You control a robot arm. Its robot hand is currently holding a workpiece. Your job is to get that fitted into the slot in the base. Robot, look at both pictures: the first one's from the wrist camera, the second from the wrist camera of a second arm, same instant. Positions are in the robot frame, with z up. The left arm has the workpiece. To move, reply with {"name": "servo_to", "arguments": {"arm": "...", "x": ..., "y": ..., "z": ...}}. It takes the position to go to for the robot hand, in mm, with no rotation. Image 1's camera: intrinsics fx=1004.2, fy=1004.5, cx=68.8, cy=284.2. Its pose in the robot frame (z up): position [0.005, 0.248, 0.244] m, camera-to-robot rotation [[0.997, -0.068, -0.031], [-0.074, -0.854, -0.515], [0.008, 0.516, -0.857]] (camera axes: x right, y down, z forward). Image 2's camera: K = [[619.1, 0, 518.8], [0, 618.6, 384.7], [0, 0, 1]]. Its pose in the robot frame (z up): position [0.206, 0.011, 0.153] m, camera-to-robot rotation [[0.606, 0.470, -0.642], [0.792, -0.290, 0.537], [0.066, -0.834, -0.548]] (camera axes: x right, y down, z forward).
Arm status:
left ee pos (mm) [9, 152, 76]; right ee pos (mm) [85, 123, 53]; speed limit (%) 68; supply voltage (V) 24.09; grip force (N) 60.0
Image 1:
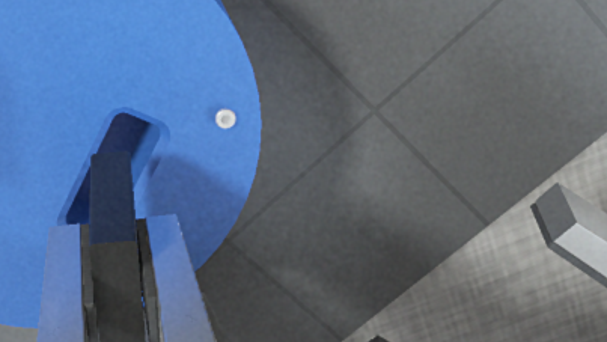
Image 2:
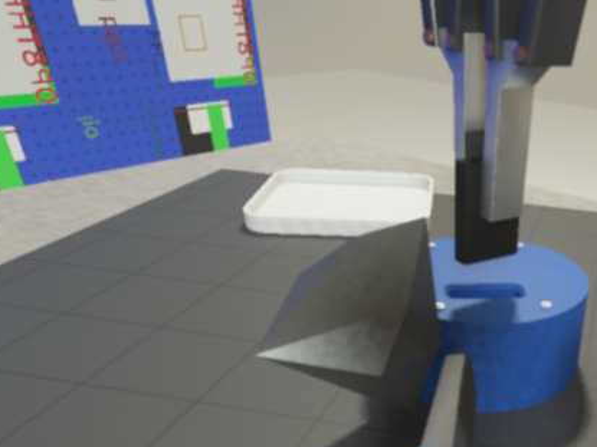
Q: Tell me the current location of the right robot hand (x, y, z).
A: [85, 123, 53]
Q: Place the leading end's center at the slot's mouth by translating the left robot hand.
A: {"name": "servo_to", "arguments": {"arm": "left", "x": 9, "y": 152, "z": 61}}
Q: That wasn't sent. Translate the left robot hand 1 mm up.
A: {"name": "servo_to", "arguments": {"arm": "left", "x": 9, "y": 152, "z": 77}}
